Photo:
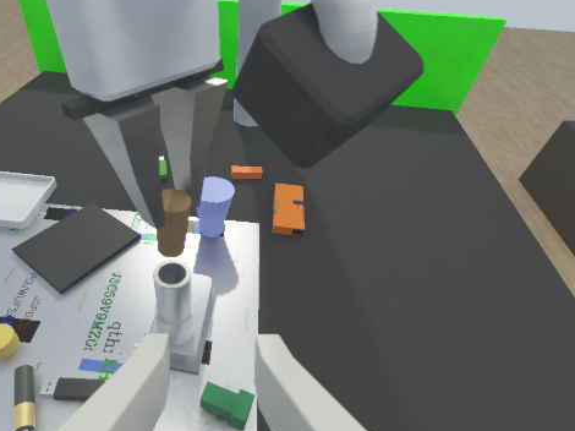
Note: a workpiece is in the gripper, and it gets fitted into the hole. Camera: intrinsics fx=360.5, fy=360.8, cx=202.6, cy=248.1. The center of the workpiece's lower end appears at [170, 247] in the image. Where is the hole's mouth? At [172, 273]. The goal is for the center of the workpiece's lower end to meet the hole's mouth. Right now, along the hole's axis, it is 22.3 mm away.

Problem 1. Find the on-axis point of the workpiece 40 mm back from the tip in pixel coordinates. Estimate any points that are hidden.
[173, 202]
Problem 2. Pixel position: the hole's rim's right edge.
[186, 272]
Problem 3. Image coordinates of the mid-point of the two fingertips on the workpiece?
[172, 214]
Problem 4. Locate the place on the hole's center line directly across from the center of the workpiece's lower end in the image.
[170, 251]
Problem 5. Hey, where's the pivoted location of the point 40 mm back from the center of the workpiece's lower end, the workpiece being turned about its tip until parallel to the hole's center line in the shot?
[167, 200]
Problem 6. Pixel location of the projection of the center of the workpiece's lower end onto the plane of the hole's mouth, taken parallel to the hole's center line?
[172, 269]
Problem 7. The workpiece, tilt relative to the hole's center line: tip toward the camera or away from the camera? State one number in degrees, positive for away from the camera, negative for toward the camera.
3
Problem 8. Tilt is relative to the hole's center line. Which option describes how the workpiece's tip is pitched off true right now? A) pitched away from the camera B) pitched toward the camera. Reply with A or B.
A
